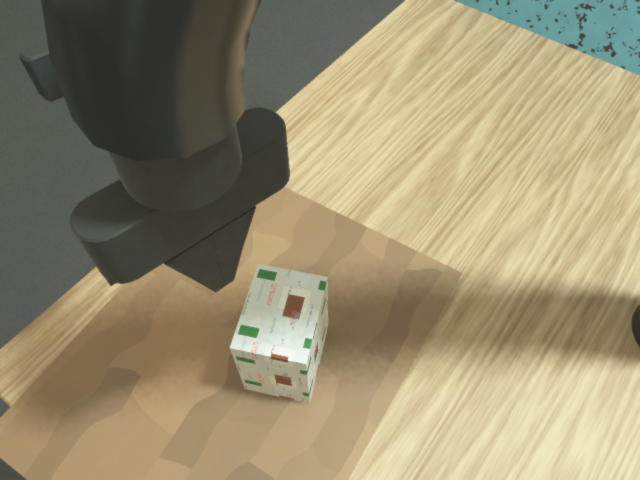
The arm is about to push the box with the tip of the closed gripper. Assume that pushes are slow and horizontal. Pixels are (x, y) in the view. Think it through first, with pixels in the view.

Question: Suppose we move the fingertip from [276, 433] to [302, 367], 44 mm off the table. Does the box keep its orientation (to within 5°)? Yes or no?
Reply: Center of mass: [284, 335]
Looking along the push, its line passes 25 mm right of the center of mass.
Pushing on the right turns it counterclockwise.
Answer: No
